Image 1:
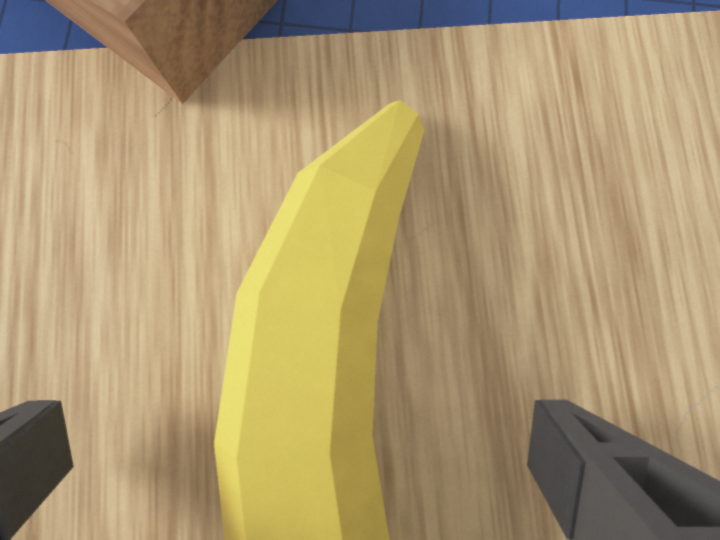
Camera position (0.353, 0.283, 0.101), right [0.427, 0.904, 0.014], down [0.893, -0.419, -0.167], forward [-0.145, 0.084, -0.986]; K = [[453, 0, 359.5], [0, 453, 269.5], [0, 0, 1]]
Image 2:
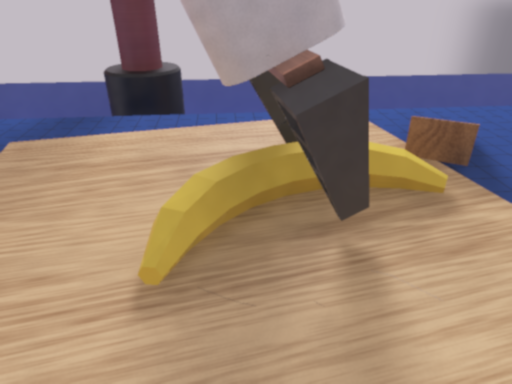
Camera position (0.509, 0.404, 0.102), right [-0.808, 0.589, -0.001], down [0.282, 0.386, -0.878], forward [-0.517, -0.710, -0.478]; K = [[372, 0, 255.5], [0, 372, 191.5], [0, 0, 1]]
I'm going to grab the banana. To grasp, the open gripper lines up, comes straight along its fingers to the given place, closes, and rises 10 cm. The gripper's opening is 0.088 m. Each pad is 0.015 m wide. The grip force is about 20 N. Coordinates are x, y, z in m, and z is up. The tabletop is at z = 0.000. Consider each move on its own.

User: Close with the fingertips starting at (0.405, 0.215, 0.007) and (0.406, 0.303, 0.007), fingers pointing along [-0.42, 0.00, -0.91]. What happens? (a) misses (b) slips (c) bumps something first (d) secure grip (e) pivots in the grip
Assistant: d

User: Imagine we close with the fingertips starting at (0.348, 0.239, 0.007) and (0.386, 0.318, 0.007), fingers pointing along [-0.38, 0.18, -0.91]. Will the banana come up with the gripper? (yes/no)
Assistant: yes

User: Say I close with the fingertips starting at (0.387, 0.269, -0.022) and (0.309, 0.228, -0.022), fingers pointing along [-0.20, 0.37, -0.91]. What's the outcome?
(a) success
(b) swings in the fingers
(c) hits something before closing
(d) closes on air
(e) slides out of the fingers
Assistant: c

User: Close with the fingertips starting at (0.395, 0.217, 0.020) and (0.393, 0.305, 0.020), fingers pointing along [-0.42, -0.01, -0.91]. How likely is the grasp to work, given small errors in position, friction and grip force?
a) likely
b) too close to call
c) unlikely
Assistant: b

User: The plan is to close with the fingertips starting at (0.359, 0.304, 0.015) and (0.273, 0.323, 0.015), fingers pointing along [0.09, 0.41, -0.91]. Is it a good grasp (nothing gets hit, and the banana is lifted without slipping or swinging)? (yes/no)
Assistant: no

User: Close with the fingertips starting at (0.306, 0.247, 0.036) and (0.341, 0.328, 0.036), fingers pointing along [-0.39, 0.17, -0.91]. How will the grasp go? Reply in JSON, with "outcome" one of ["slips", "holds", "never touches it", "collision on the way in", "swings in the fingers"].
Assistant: {"outcome": "never touches it"}
